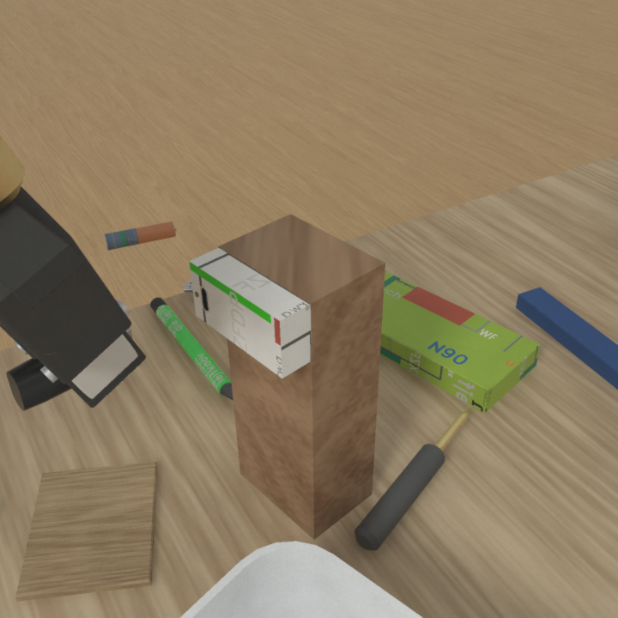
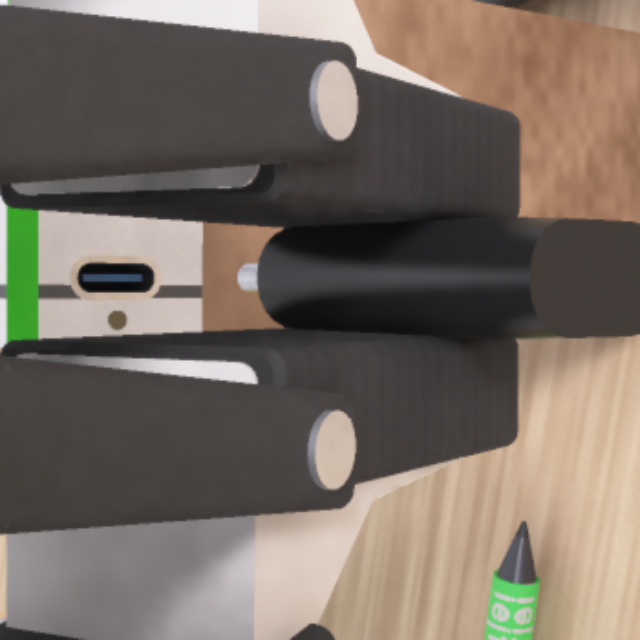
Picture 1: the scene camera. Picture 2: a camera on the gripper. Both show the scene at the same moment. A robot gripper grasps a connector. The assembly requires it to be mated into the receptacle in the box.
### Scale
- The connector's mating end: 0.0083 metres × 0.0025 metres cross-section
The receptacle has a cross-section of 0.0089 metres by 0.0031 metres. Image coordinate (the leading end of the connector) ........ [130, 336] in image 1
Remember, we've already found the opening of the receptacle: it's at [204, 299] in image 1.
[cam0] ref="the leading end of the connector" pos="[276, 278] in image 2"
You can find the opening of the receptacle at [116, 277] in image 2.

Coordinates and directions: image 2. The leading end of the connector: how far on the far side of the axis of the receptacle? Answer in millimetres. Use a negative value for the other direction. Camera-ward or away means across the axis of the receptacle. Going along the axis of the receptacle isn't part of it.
0.0
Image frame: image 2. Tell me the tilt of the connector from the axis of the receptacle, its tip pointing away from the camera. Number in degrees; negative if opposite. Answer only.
+1
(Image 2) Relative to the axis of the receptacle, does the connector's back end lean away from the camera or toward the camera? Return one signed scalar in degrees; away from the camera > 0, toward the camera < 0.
-1
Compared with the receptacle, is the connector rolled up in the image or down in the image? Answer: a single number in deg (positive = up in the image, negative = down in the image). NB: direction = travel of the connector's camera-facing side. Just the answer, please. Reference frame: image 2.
0
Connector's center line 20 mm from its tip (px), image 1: [72, 364]
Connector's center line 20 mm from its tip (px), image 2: [426, 278]
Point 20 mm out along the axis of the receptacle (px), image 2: [222, 278]
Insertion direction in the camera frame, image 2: [-0.65, -0.01, 0.76]
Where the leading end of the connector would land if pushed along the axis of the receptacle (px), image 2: [116, 277]
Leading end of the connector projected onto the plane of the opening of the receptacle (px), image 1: [204, 299]
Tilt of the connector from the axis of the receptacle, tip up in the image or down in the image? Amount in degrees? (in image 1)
1° down
